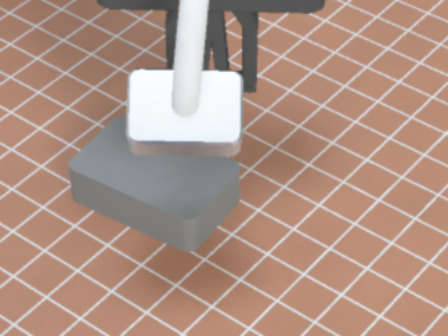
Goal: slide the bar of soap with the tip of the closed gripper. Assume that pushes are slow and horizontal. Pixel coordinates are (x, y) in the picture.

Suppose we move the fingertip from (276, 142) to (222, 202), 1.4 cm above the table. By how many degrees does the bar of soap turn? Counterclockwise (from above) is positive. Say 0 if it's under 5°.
-28
